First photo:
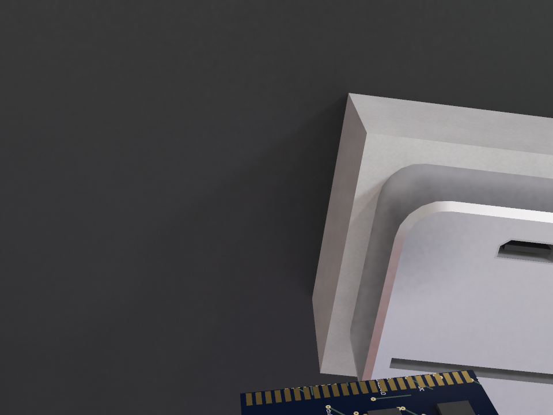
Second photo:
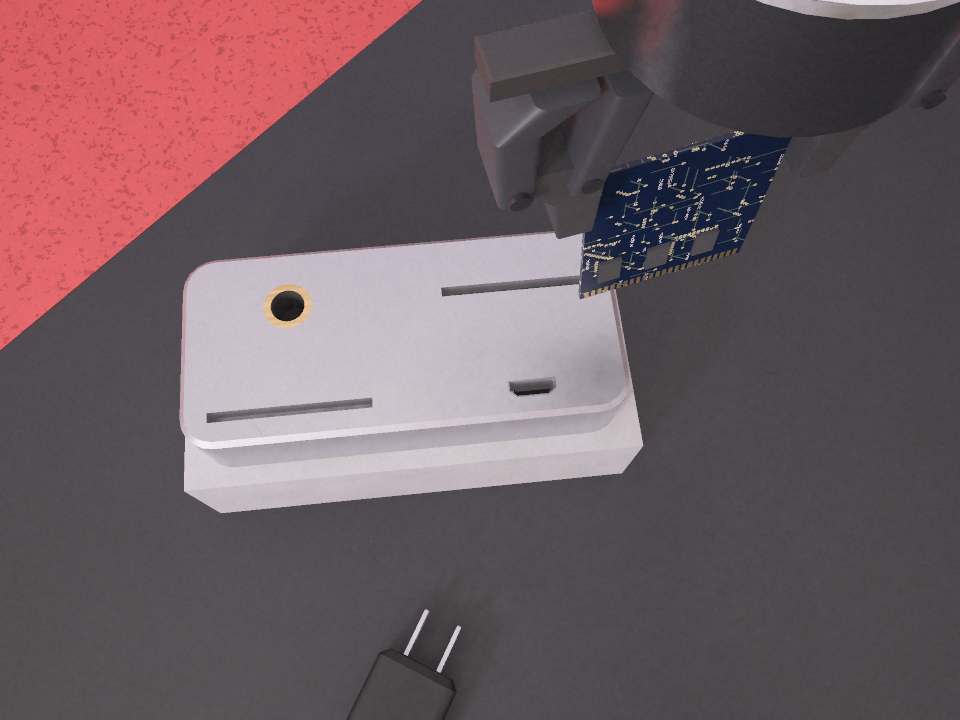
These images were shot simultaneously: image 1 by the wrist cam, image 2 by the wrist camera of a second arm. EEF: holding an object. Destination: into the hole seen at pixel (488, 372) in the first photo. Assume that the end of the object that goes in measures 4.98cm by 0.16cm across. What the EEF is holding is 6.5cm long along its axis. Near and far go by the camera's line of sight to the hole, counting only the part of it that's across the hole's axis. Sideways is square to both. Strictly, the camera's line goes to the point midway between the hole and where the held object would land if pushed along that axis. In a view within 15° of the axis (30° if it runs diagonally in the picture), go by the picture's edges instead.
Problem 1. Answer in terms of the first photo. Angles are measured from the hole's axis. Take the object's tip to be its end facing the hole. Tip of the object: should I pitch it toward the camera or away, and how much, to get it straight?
Away, 2°

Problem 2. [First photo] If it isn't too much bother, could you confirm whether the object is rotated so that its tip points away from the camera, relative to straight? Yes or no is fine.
No

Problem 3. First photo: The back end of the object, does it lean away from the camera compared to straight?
Yes

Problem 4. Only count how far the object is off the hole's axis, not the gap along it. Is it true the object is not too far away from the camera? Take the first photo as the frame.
Yes

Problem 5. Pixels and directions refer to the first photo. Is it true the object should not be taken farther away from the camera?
No

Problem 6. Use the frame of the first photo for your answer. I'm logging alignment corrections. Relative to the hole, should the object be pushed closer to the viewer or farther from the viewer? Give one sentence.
It should be pushed farther from the viewer.

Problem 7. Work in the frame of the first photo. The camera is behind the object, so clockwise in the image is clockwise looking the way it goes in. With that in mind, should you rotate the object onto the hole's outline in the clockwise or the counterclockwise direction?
Rotate it in the clockwise direction.

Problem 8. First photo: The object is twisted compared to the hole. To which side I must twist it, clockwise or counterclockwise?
Clockwise

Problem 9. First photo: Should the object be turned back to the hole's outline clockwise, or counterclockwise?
clockwise

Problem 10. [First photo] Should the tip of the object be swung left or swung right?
It should be swung right.

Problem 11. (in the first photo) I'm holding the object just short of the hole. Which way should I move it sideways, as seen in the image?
Right.

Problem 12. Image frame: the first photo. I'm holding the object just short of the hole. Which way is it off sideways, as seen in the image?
Left.
